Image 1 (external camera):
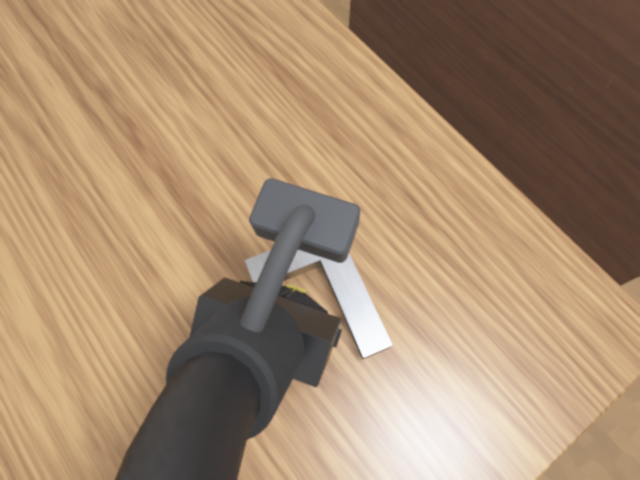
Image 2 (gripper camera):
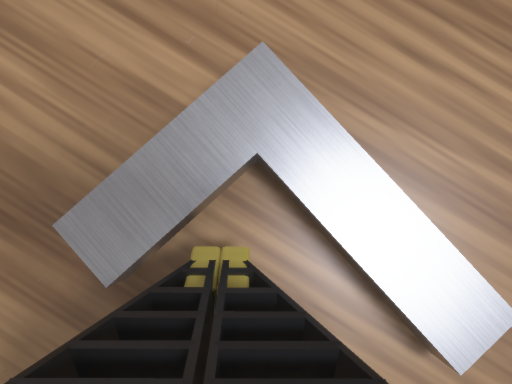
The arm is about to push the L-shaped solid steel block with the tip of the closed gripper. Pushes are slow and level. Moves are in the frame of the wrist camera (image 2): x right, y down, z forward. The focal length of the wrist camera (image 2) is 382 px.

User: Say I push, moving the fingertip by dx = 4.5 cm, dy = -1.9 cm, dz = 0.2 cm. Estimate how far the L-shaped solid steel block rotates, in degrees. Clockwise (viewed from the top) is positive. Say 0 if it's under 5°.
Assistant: -12

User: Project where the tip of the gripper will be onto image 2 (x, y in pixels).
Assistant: (358, 200)

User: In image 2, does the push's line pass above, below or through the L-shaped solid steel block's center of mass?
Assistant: Below it

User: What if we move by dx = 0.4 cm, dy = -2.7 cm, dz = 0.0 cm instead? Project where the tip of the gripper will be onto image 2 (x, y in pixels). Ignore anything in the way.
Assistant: (233, 176)
